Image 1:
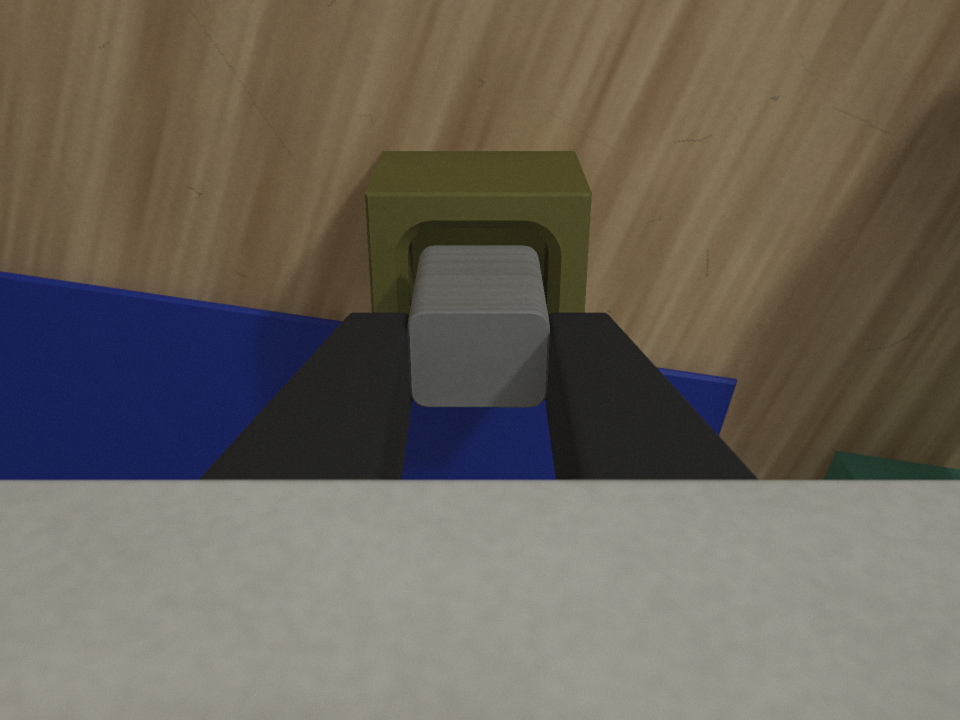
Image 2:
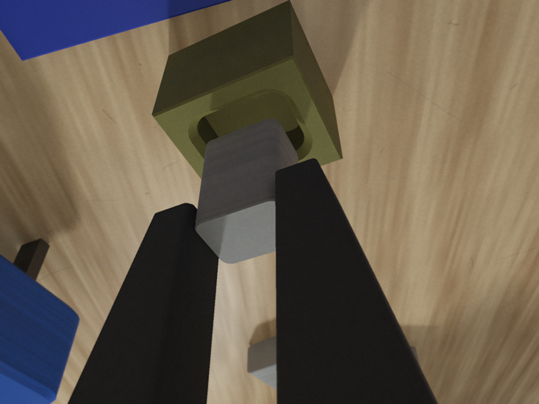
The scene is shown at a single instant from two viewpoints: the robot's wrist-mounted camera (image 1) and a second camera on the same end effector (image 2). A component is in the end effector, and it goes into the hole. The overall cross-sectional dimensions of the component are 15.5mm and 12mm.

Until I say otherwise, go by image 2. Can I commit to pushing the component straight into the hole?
Yes. It's lined up and straight, so slide it straight in.
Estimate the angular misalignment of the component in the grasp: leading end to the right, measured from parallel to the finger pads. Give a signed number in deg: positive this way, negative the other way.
0
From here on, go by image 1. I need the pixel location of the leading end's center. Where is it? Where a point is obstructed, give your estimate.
(479, 288)
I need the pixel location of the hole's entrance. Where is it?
(478, 286)
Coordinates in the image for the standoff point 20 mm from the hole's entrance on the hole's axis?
(478, 352)
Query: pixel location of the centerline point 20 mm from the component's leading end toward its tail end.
(478, 355)
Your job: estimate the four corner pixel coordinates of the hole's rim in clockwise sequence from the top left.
(405, 231), (550, 232), (546, 338), (410, 338)
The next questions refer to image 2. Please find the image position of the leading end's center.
(252, 151)
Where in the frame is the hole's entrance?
(251, 138)
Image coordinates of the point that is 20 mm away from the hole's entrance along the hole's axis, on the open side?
(248, 212)
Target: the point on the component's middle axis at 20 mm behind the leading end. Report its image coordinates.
(249, 228)
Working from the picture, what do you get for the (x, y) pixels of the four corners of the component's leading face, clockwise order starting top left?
(202, 143), (275, 114), (301, 159), (231, 184)
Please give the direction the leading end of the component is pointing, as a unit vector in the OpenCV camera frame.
[0.00, -0.71, 0.71]
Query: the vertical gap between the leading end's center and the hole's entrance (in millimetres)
3 mm
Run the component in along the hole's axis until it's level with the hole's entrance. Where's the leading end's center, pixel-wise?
(252, 142)
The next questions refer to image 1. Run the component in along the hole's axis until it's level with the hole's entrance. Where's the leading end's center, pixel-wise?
(479, 280)
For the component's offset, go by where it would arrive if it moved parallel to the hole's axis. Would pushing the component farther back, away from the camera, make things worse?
No
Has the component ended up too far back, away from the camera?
No
